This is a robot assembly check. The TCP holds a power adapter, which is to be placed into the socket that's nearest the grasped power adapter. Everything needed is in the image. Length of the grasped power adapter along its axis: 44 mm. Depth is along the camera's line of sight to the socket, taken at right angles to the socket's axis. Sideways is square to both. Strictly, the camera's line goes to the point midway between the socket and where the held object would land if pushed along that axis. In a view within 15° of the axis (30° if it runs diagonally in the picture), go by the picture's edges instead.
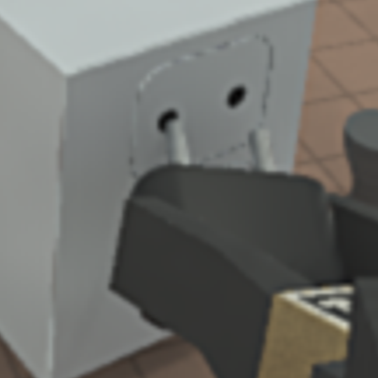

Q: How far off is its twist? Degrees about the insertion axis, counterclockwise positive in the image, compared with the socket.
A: -5
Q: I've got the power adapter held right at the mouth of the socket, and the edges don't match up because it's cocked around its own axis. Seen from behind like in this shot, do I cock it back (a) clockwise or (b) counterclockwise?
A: b
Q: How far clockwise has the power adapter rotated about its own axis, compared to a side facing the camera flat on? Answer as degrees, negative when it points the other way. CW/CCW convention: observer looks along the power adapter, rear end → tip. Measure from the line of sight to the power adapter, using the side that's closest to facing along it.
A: 23
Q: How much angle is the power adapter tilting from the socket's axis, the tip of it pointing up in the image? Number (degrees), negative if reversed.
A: 33
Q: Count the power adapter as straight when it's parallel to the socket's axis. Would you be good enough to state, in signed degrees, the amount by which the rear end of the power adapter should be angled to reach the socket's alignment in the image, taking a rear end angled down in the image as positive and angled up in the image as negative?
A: -33°
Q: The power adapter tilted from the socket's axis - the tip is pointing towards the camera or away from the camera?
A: Away
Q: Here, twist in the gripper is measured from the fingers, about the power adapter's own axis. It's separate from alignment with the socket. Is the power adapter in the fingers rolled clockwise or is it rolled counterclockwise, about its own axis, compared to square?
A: Counterclockwise
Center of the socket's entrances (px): (202, 108)
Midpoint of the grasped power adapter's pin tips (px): (215, 128)
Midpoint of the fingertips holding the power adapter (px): (229, 237)
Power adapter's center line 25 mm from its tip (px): (233, 230)
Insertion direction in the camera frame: [-0.55, -0.39, 0.74]
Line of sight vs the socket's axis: 51°
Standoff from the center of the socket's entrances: 5 mm
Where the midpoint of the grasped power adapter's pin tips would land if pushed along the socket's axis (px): (201, 117)
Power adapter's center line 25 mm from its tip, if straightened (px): (293, 191)
